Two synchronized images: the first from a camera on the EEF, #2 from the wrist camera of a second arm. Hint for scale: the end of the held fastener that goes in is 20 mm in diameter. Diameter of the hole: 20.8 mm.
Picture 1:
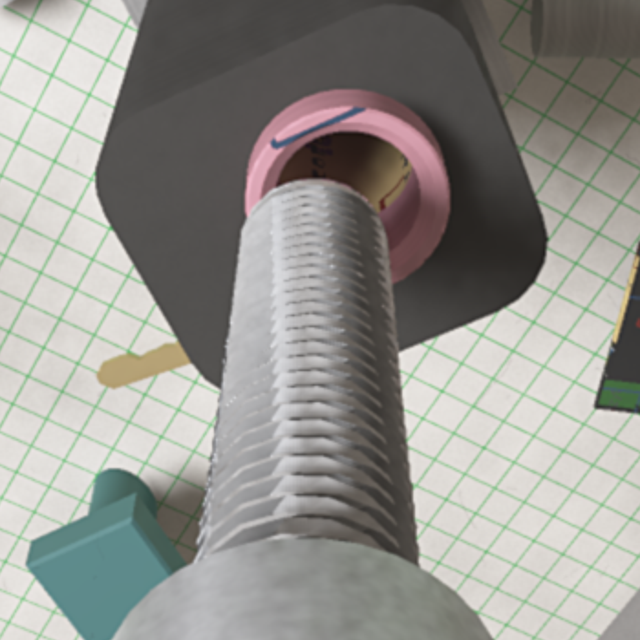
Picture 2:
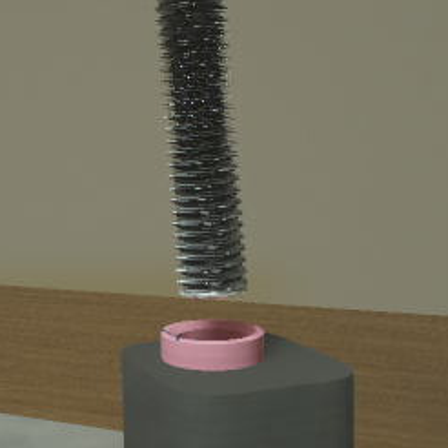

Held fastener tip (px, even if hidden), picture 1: (314, 245)
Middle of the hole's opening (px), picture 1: (348, 204)
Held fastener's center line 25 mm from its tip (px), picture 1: (312, 326)
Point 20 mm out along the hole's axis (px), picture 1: (353, 268)
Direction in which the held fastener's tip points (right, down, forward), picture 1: [0.00, -0.41, 0.91]
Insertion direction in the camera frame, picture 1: [-0.02, -0.46, 0.89]
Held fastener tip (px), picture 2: (212, 291)
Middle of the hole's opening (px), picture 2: (211, 330)
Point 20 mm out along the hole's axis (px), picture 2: (210, 260)
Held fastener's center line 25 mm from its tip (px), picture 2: (206, 201)
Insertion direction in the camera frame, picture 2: [0.03, 0.99, 0.10]
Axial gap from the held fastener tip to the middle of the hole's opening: 12.1 mm
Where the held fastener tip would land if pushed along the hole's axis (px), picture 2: (213, 334)
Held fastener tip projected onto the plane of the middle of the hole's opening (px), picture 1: (313, 208)
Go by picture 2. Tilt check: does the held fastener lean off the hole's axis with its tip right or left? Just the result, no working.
Right
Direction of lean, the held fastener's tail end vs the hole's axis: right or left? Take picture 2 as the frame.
Left
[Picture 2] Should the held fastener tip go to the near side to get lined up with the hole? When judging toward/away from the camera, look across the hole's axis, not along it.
No
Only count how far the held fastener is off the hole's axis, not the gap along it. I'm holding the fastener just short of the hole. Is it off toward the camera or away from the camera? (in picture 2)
It's off toward the camera.
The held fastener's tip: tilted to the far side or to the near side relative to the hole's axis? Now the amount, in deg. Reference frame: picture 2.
1° to the far side
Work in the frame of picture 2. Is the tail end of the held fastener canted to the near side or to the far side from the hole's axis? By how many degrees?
1° to the near side
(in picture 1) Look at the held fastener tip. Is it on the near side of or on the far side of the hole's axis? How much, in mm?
0.2 mm to the far side
